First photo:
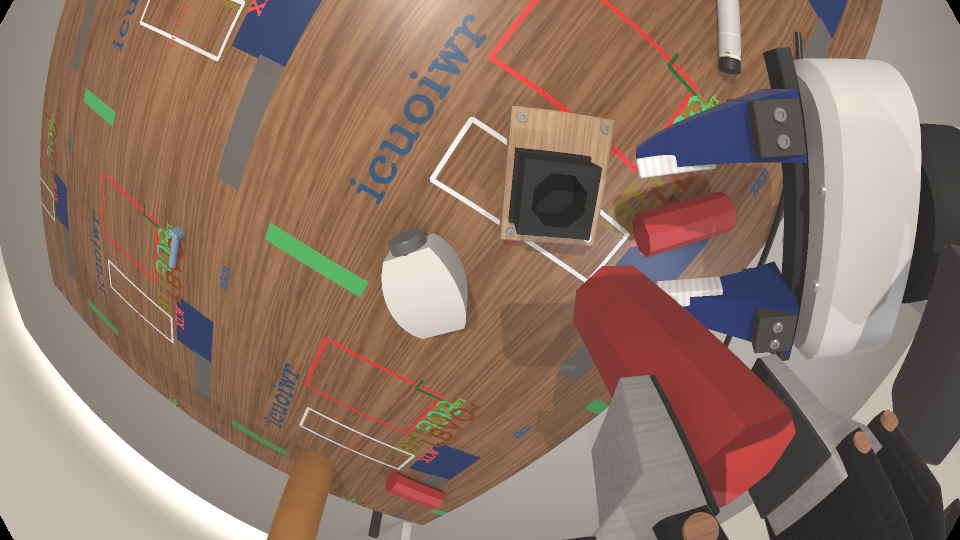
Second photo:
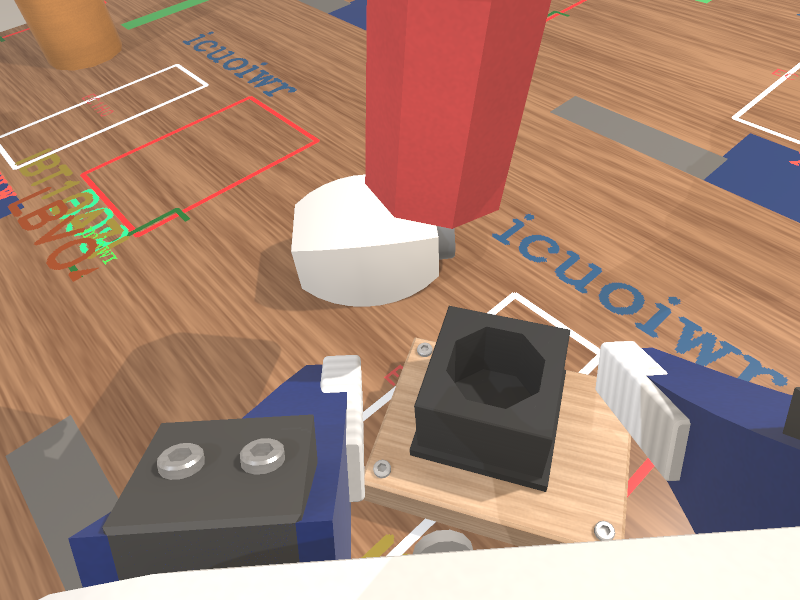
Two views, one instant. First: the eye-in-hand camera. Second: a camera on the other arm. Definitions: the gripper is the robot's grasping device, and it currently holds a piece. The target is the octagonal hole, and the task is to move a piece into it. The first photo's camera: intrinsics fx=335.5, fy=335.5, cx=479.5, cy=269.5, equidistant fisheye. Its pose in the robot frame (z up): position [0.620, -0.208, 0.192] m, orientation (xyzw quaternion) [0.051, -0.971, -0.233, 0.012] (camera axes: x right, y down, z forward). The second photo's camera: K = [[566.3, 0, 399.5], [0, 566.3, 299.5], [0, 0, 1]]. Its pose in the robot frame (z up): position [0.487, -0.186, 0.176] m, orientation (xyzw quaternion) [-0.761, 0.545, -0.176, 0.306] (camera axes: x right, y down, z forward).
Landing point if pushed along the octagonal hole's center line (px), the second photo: (440, 369)
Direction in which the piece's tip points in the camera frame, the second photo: [-0.05, 0.63, 0.77]
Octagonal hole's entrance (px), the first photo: (559, 201)
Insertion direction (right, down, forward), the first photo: [0.00, -0.45, 0.89]
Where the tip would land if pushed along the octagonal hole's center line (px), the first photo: (566, 231)
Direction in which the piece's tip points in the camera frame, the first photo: [0.00, -0.34, 0.94]
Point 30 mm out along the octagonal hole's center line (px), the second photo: (503, 294)
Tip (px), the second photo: (436, 179)
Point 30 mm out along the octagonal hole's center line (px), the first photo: (576, 221)
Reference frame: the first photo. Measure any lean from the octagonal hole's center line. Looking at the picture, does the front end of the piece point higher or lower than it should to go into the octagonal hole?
lower
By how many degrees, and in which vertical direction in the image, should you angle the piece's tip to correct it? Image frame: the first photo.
7° up
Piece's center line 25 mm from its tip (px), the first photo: (645, 346)
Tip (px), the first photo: (612, 304)
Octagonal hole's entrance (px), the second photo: (495, 365)
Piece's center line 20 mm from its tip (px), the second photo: (448, 84)
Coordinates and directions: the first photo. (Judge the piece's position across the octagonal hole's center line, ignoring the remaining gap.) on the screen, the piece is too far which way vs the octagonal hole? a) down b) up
a
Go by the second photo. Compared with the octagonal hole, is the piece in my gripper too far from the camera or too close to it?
It's too close to the camera.
